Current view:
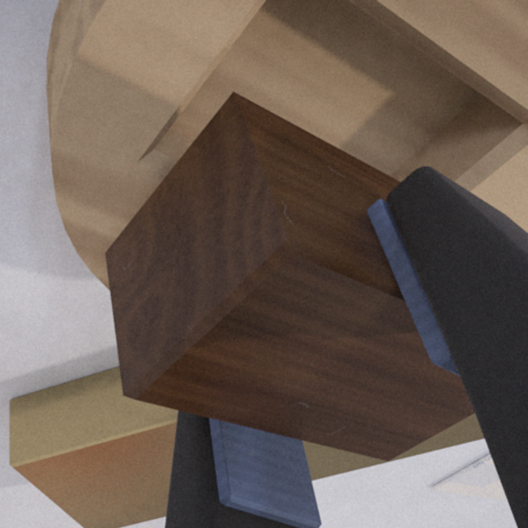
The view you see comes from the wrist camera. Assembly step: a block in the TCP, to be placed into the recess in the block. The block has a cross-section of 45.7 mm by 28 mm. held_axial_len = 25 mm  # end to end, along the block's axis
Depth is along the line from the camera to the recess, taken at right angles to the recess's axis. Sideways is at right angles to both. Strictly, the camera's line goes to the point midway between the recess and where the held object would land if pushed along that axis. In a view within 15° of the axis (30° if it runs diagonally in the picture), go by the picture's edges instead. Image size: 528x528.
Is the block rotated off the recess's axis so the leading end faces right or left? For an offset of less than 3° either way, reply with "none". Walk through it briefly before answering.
Leading end at (293, 234)
20 mm back along its center line: (338, 348)
If it were straight, that would be at (339, 347)
The difference has a component of 1.7 px left
At about 8.58 px/mm, that's 1.7 / 8.58 = 0.2 mm
Its back end leans asin(0.2 / 20) = 1° that way, so its leading end points right
=> none

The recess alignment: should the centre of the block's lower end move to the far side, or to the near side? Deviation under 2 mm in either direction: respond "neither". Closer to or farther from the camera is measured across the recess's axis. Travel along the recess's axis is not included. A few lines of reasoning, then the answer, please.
Leading end at (293, 234), recess at (346, 144)
Gap along the axis ≈ 10.5 mm
Pushed straight in, it lands at (274, 186)
Its miss has a component of 5.6 px to the far side
Scale that way ≈ 4.96 px/mm
Offset = 5.6 / 4.96 = 1.1 mm
=> neither

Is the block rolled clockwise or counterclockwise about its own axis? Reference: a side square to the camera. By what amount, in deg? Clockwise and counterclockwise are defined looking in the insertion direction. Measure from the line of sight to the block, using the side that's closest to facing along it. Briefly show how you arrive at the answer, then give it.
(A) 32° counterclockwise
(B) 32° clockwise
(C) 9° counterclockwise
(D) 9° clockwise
Across its leading end, its midline runs from (234, 290) to (364, 167)
Square to the camera, that would run from (206, 268) to (388, 196)
So it's rolled about 32° counterclockwise
=> A
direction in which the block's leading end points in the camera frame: [-0.09, -0.77, 0.63]
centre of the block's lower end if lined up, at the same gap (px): (371, 191)
